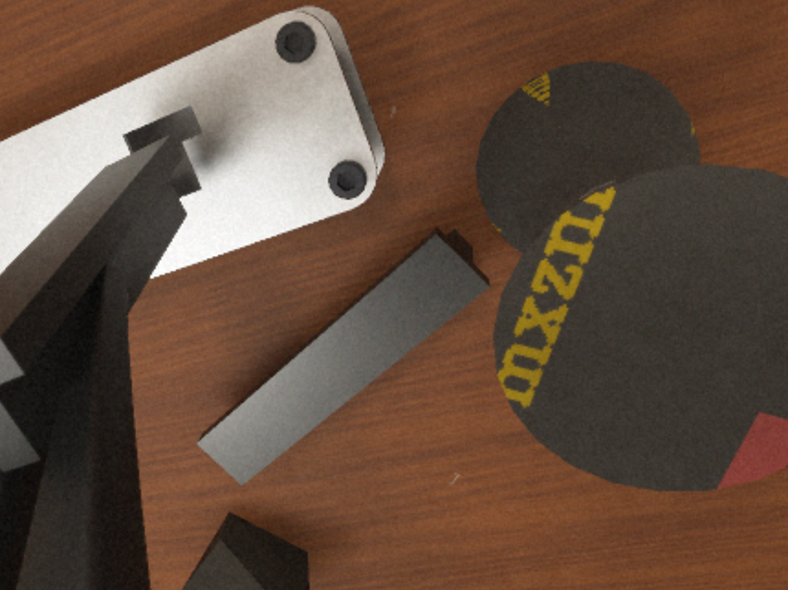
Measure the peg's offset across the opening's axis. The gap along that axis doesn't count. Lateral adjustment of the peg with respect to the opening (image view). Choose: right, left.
Left
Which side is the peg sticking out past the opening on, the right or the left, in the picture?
right
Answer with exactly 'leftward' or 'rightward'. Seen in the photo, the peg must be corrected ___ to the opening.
leftward
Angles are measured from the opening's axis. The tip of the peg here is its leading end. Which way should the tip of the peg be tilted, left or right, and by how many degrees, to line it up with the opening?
Right, 4 degrees
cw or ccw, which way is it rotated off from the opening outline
ccw
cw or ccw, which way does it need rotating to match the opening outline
cw
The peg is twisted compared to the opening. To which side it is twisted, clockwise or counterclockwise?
Counterclockwise
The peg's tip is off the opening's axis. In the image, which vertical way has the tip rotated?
Up
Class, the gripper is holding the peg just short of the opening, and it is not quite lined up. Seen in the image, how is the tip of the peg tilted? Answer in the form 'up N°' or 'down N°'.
up 5°
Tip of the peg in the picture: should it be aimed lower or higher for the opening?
lower
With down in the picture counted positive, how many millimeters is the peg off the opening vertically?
2 mm
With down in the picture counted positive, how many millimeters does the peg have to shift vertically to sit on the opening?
-2 mm
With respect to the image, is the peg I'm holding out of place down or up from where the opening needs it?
down
